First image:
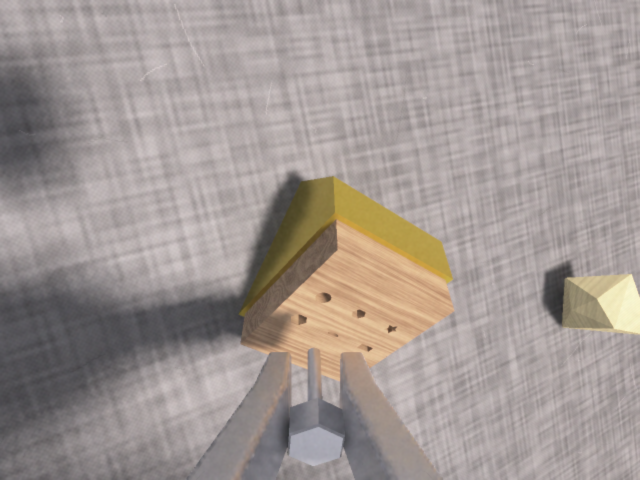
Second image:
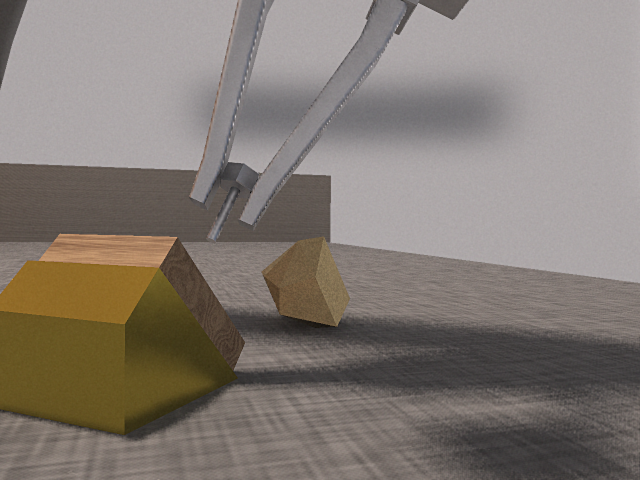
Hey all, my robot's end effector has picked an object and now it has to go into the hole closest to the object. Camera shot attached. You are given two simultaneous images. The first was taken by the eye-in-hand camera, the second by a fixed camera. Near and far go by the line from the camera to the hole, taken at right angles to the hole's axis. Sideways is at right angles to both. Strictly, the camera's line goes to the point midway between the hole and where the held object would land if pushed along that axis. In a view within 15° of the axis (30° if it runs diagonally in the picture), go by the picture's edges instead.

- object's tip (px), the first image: [313, 352]
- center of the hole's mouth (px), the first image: [323, 297]
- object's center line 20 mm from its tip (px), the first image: [314, 404]
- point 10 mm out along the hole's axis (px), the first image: [323, 321]
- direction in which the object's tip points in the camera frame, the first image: [-0.03, -0.47, 0.88]
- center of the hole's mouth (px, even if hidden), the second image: [180, 276]
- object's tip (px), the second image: [211, 240]
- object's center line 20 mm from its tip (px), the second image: [231, 197]
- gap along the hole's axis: 20.6 mm
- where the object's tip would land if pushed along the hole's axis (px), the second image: [188, 282]
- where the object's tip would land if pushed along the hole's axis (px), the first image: [314, 300]
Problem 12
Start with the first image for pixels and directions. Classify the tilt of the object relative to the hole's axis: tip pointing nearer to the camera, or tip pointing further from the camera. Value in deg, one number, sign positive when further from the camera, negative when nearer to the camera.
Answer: 15
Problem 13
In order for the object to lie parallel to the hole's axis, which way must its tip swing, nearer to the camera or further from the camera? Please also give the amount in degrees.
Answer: nearer, 15 deg
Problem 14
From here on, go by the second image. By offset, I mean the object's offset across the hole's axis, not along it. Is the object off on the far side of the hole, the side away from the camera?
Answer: Yes
